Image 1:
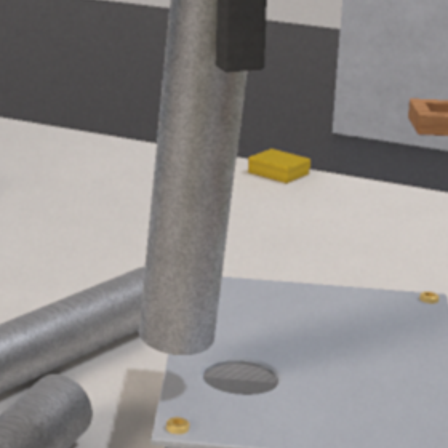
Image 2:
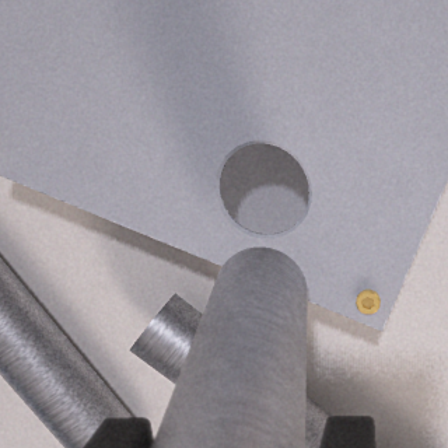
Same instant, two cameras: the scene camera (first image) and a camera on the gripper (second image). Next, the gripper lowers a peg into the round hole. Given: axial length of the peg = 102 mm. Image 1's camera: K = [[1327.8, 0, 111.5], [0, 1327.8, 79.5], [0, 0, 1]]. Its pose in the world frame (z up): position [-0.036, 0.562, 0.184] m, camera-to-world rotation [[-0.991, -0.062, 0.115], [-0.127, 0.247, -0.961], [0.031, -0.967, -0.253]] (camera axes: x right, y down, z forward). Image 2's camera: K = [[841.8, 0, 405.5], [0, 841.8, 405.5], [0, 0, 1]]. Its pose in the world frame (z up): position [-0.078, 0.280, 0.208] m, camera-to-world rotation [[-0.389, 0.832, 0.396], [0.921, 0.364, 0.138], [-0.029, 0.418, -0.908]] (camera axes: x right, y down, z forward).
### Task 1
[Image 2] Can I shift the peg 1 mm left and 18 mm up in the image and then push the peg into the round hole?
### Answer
Not yet. Swing the peg's tail end 7° left, pivoting on its tip. Then make that move, and guide it straight in.
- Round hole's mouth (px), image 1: (240, 375)
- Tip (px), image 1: (176, 333)
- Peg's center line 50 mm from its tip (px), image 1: (197, 145)
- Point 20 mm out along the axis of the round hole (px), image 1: (245, 300)
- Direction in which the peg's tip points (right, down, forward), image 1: [-0.08, 0.93, 0.37]
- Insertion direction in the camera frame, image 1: [-0.03, 0.97, 0.25]
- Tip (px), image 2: (261, 292)
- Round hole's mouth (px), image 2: (263, 190)
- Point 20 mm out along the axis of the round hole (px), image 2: (243, 210)
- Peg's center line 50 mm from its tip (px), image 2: (243, 388)
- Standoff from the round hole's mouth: 13 mm
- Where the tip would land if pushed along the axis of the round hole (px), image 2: (273, 273)
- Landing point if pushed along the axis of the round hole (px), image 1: (174, 384)
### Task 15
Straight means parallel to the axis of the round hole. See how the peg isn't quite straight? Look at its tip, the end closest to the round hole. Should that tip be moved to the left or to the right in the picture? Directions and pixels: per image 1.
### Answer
Right
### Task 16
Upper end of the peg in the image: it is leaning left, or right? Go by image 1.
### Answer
right
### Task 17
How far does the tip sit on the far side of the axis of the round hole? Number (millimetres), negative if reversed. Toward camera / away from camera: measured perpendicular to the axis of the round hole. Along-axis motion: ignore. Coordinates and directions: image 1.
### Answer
-7
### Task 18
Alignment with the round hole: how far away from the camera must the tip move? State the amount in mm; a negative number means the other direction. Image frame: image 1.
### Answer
7
